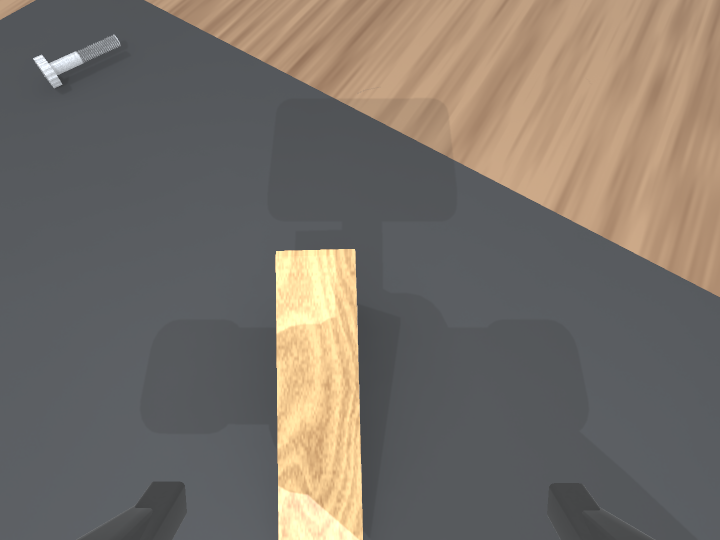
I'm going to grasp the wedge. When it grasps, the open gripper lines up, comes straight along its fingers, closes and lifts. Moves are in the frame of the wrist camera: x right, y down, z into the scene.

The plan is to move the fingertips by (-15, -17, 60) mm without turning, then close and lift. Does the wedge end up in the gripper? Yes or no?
Yes
